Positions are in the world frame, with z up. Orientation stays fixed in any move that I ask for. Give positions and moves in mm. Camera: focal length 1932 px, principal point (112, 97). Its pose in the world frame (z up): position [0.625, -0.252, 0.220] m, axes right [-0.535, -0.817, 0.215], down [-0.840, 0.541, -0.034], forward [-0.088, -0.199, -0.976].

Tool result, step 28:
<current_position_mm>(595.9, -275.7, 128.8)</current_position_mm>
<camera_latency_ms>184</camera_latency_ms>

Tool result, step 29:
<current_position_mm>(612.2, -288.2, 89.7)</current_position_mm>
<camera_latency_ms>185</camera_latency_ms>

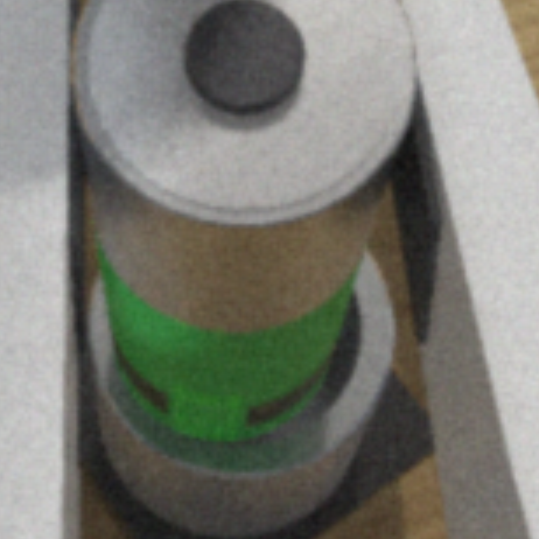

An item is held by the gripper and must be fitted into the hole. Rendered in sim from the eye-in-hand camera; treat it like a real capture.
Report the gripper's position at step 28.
(595.9, -275.7, 128.8)
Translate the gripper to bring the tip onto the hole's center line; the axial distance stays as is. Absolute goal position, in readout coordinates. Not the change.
(612.2, -290.5, 89.7)
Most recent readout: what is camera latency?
185 ms
